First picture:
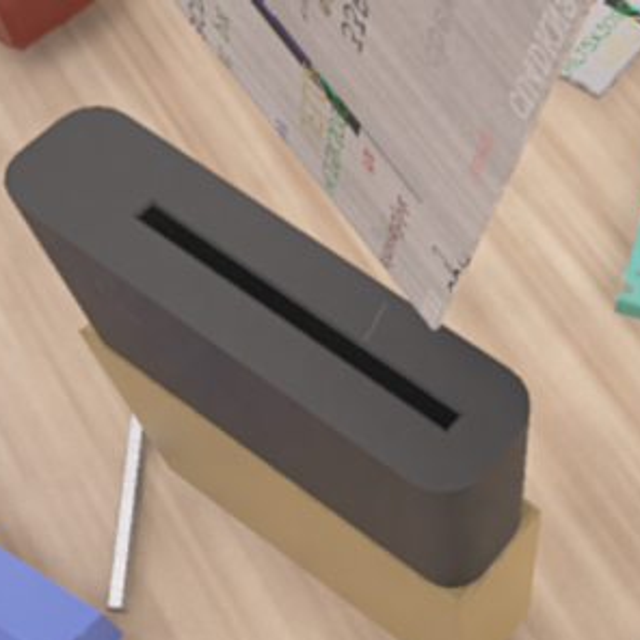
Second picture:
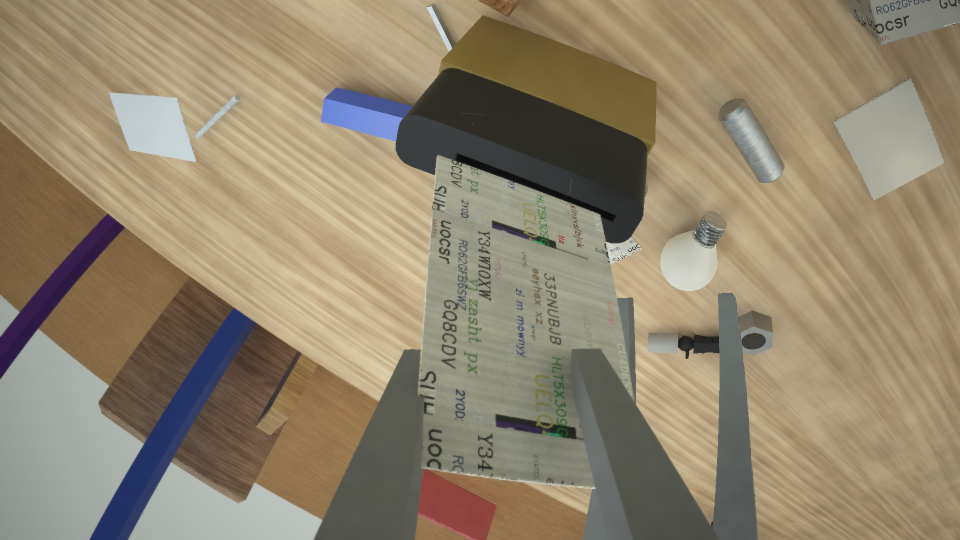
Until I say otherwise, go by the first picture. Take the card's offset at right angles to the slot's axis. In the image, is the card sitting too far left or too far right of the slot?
Right
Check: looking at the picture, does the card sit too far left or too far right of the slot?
Too far right
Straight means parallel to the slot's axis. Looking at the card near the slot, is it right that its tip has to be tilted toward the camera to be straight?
Yes
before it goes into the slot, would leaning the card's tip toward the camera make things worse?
no
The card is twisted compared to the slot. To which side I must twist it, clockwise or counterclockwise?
Counterclockwise
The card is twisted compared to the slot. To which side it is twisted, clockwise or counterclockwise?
Clockwise
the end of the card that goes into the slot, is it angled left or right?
left
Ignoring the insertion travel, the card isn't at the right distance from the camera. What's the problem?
It's too far from the camera.
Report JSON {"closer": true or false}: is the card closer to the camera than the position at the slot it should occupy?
{"closer": false}
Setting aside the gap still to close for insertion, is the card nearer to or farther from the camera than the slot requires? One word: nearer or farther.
farther
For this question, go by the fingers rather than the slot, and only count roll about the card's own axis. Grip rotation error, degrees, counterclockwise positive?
-25°
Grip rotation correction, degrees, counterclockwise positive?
+25°
